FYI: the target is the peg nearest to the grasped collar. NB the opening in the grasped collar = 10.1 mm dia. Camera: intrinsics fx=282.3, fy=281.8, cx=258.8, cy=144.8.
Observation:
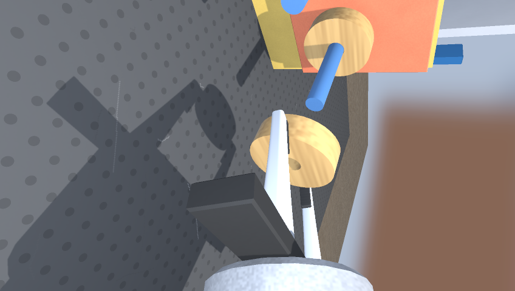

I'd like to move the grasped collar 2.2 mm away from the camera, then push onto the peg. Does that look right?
No. That move goes the wrong way. Shift the grasped collar 2.2 mm toward the camera. Then push it straight on.
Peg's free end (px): (314, 104)
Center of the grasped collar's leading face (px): (298, 142)
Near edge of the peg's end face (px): (316, 98)
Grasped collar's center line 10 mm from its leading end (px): (292, 159)
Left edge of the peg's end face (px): (305, 101)
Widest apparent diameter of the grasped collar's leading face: 84 px
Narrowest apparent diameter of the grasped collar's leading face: 48 px
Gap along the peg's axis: 24.7 mm
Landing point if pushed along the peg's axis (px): (312, 107)
